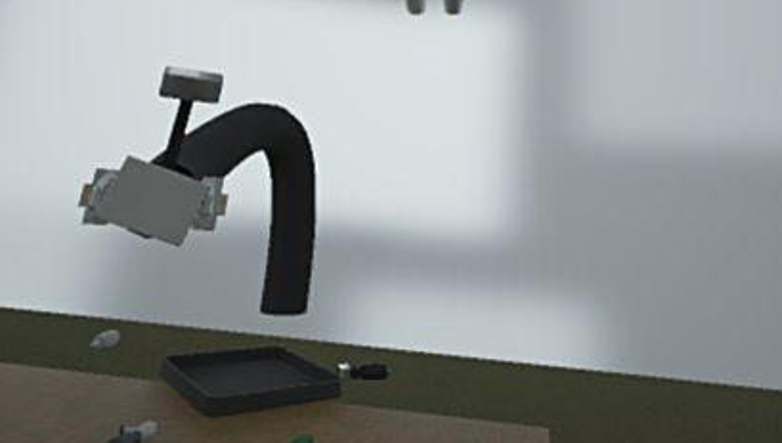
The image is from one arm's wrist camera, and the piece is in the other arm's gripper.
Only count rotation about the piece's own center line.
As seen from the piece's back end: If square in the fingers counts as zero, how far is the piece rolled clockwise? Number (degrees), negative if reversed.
-16
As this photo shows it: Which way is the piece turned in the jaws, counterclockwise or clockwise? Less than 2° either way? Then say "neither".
Clockwise
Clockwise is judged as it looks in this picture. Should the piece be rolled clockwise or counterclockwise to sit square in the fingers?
Counterclockwise
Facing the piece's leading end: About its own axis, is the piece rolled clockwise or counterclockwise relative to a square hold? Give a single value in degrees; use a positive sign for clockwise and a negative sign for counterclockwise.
16
